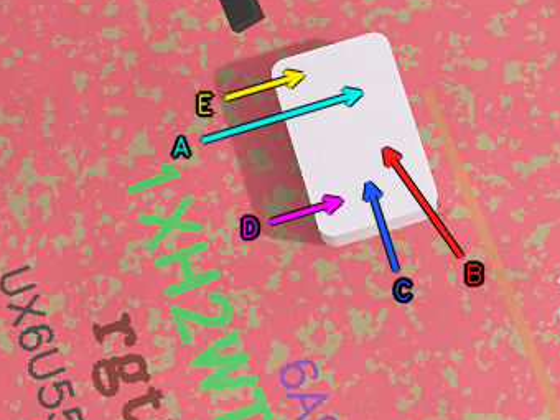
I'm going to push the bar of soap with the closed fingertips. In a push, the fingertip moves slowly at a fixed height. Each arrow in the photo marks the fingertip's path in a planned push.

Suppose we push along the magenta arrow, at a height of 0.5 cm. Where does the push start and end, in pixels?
From (272, 221) to (339, 201)

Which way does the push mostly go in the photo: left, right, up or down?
right

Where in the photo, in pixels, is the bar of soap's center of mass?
(354, 140)

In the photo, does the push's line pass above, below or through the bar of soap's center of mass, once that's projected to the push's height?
Below it

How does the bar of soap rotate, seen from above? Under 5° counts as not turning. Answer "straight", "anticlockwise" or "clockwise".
anticlockwise
